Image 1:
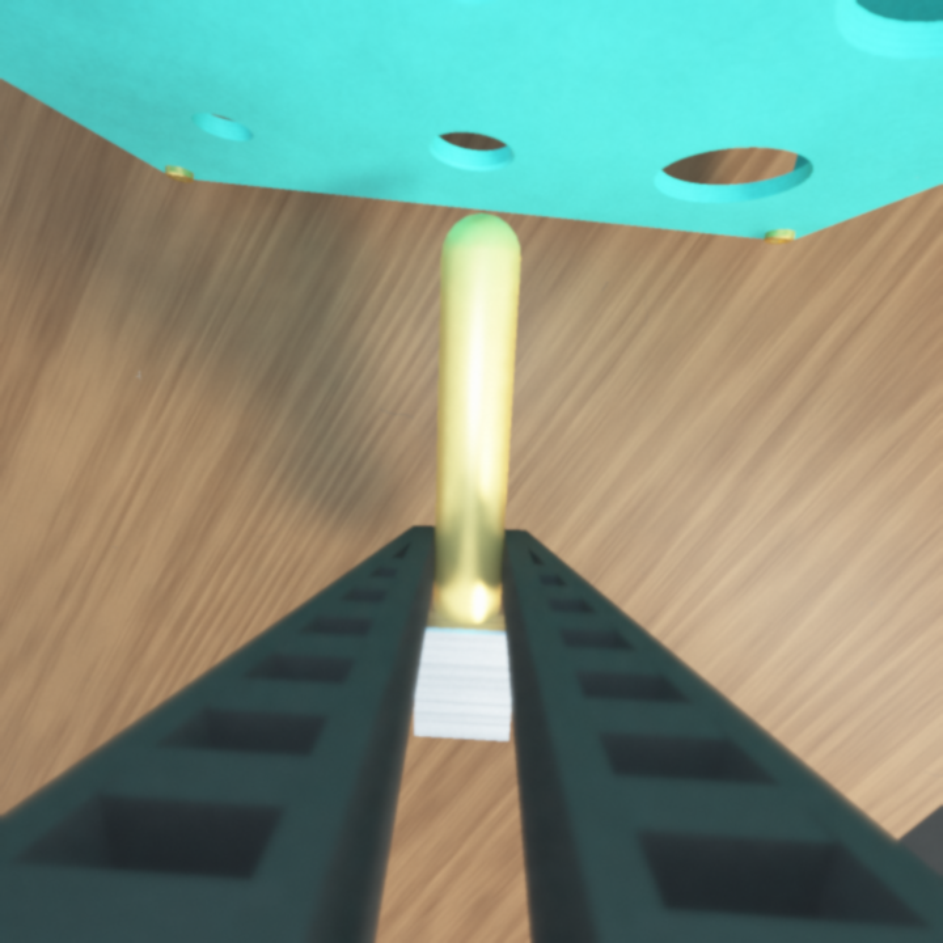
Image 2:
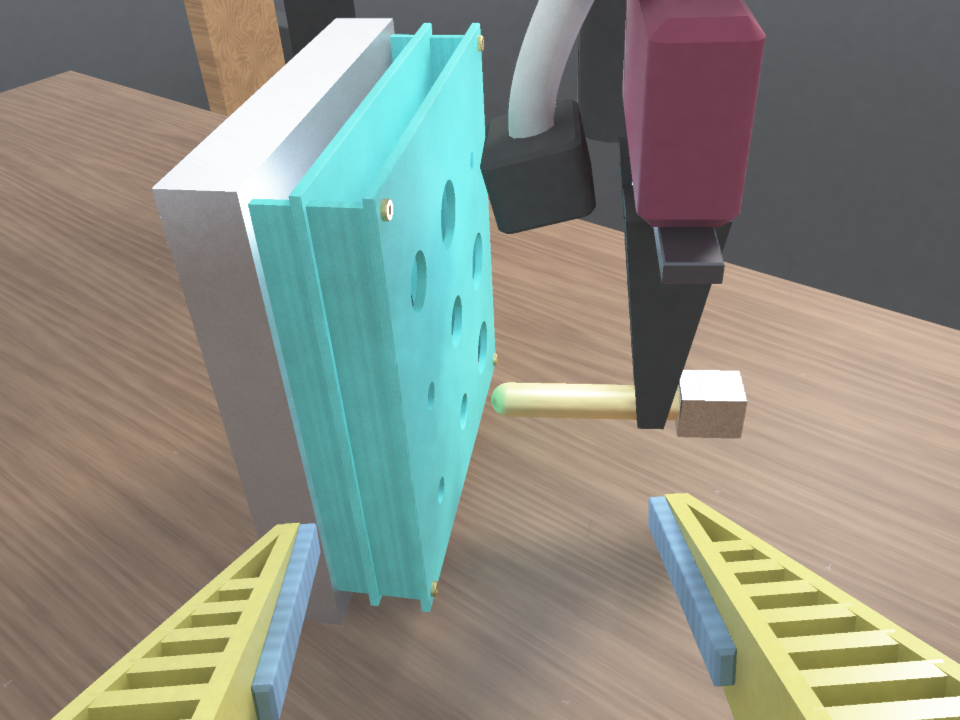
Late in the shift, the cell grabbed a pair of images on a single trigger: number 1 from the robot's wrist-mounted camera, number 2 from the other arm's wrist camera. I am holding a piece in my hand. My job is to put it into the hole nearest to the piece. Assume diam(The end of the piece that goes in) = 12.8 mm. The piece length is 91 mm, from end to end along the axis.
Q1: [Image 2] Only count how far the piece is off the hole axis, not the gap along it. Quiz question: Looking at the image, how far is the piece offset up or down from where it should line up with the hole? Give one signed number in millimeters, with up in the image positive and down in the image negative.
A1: +5 mm
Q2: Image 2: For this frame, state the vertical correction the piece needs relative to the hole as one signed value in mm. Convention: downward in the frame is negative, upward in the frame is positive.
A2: -5 mm
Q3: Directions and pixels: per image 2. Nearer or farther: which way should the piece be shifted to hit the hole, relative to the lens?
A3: Farther
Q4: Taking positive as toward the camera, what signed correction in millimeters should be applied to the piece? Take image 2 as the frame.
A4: -1 mm
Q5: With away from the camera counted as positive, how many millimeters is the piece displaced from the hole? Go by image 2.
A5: -1 mm
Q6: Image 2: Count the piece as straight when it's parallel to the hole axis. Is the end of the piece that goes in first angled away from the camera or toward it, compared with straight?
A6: toward
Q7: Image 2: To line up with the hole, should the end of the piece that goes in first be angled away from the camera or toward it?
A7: away
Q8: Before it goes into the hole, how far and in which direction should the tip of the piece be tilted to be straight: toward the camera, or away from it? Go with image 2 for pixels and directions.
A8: 3° away from the camera
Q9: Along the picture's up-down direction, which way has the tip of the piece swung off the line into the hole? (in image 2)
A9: Downward
